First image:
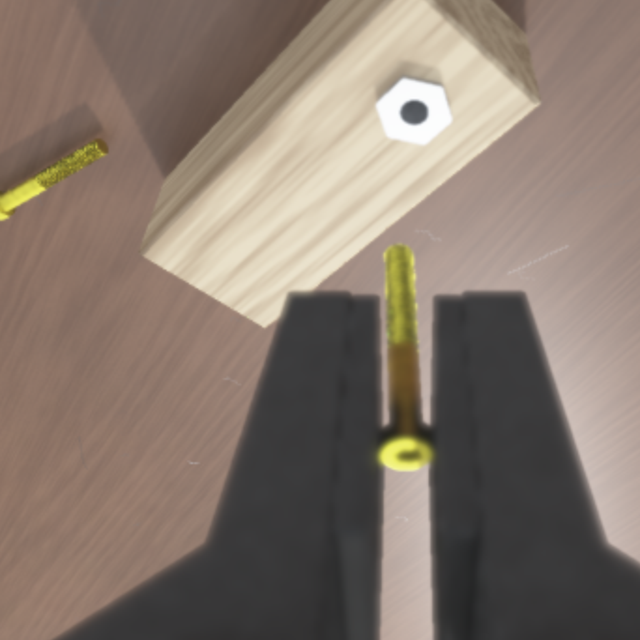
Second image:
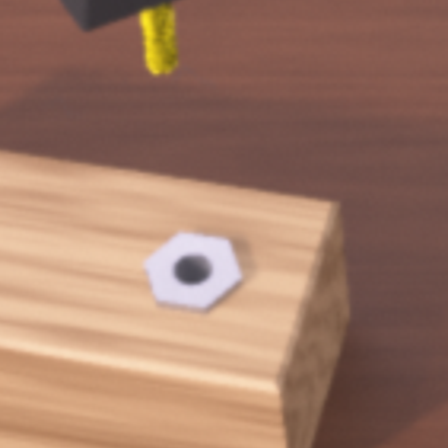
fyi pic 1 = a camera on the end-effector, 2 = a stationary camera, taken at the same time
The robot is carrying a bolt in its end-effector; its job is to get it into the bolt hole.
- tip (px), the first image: (398, 253)
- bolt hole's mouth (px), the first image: (414, 112)
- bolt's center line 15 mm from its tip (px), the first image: (403, 361)
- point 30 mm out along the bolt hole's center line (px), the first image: (416, 267)
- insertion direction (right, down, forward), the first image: [0.00, -0.70, 0.72]
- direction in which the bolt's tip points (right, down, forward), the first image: [-0.03, -0.69, 0.72]
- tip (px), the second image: (162, 62)
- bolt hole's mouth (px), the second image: (192, 269)
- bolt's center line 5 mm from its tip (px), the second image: (158, 27)
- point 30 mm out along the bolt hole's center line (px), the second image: (163, 68)
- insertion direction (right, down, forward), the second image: [0.04, 0.65, 0.76]
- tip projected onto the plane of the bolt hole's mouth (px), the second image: (190, 254)
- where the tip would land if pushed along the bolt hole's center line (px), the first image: (400, 107)
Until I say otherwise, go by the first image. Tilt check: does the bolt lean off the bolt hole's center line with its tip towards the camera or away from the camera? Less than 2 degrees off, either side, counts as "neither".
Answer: neither
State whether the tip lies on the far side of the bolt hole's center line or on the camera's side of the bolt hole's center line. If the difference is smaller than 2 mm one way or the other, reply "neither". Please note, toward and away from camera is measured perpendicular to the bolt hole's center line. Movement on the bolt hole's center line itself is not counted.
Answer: neither
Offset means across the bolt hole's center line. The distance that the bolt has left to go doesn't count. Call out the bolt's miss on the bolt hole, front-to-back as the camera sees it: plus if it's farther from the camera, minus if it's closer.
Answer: -1 mm
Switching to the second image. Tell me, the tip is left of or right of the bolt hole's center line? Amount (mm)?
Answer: 0 mm
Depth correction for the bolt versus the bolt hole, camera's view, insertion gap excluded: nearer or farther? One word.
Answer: nearer
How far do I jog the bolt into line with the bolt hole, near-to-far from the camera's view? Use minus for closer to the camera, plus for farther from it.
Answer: -2 mm
